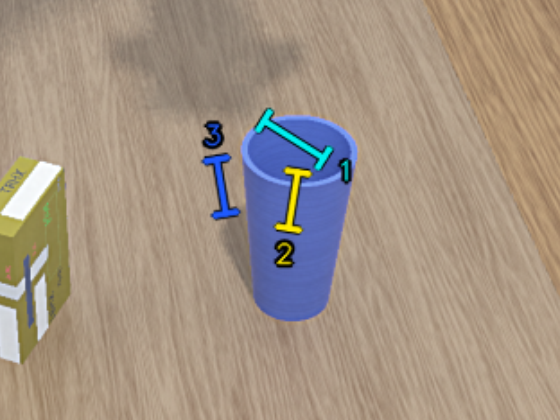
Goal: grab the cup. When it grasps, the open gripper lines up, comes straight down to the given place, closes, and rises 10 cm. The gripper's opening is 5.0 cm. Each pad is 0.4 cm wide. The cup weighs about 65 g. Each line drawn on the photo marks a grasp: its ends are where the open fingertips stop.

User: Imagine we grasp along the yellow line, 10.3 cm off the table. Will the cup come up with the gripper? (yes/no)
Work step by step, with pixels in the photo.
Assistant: Open fingertips: (288, 228) and (297, 172)
Way in: clear.
The fingers overlap it by 1.0 cm from their tips.
Width at the pads: 0.4 cm
Once gripped, the pads press on it head-on.
Weight: about 65 g
Center of mass: (294, 226), 3.1 cm horizontally from the middle of where it's gripped
The pads can hold that.
Answer: yes
